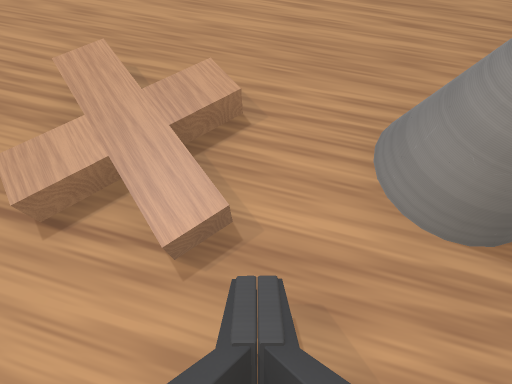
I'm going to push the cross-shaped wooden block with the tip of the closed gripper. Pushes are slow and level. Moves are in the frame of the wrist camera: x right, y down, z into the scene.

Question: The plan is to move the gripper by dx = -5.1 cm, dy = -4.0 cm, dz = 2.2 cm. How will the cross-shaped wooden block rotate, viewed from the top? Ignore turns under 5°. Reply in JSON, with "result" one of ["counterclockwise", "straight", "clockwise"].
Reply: {"result": "clockwise"}
